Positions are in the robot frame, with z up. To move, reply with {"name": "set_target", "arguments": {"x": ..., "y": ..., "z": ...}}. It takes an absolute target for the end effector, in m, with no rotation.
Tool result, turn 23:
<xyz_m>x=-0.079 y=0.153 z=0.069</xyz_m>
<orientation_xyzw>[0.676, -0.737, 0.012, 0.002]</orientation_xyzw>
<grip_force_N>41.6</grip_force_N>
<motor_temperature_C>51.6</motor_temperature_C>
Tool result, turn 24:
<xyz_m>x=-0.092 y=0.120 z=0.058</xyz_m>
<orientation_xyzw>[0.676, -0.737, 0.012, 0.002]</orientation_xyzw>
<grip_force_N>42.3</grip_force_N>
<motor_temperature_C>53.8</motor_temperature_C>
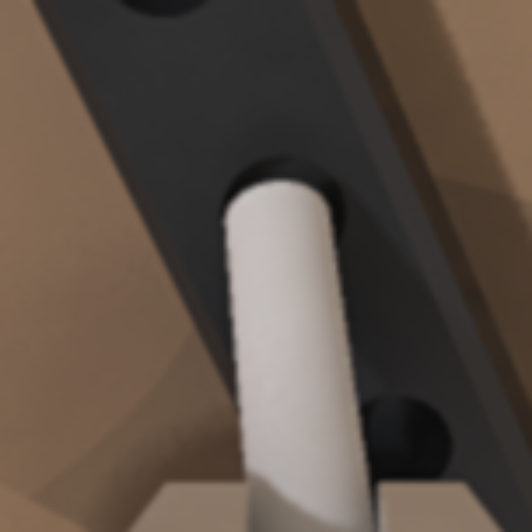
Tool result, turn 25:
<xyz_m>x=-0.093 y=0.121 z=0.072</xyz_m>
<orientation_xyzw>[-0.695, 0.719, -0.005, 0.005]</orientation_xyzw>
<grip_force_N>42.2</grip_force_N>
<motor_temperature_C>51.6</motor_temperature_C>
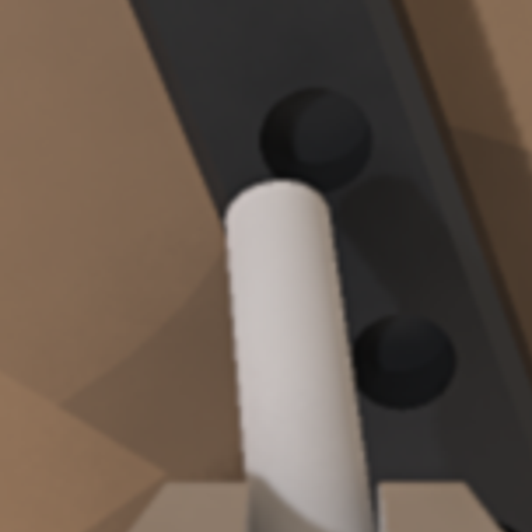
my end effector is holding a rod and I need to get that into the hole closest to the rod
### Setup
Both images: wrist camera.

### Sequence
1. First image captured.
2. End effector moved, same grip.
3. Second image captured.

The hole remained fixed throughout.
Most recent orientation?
[-0.695, 0.719, -0.005, 0.005]
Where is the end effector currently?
x=-0.093 y=0.121 z=0.072
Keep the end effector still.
{"name": "set_target", "arguments": {"x": -0.093, "y": 0.121, "z": 0.072}}
